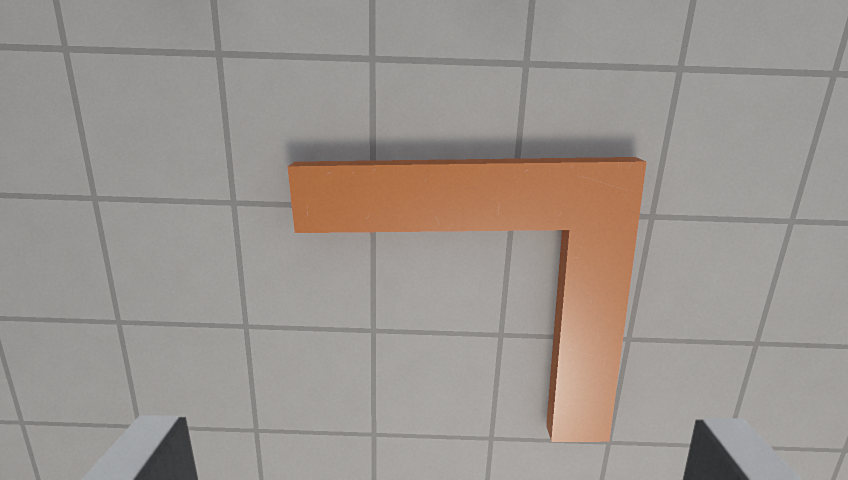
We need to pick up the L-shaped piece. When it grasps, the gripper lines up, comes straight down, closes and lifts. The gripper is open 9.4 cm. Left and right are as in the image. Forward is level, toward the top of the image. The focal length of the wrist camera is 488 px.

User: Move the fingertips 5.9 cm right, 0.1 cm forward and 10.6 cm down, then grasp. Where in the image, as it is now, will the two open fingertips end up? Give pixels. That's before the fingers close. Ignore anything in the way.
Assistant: (465, 257) and (704, 257)

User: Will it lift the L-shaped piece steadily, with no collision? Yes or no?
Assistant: No
